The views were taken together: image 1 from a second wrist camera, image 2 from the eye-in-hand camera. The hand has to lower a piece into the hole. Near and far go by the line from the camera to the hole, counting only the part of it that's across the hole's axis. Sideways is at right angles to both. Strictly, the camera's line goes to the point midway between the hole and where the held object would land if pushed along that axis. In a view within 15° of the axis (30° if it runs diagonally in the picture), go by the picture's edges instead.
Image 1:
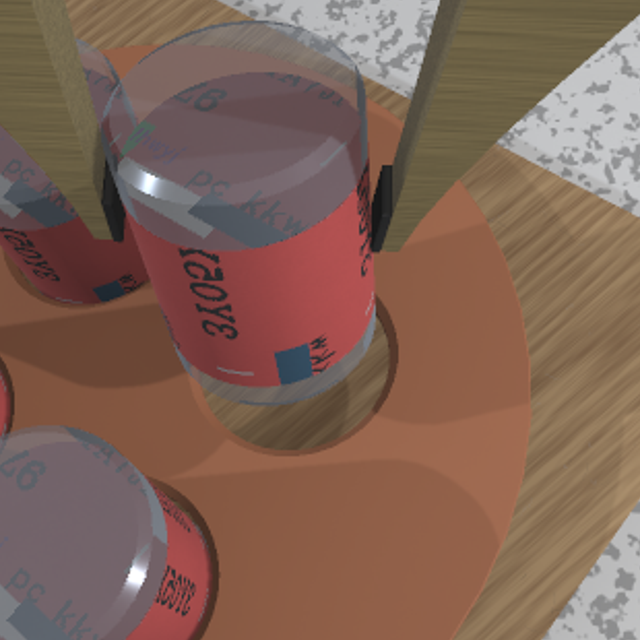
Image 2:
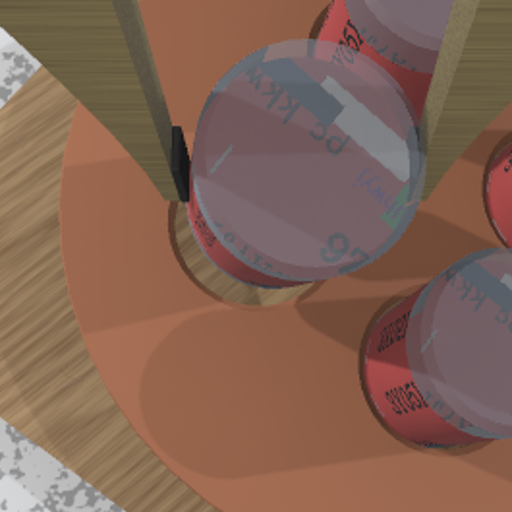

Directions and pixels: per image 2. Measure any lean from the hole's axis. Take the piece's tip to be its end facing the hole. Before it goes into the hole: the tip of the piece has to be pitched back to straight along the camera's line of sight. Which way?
Toward the lens
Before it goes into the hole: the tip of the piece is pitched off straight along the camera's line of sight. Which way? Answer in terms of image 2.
Away from the lens
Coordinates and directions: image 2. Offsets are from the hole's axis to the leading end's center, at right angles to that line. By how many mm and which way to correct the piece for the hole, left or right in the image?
1.4 mm left
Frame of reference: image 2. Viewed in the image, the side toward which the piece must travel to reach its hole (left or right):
Left
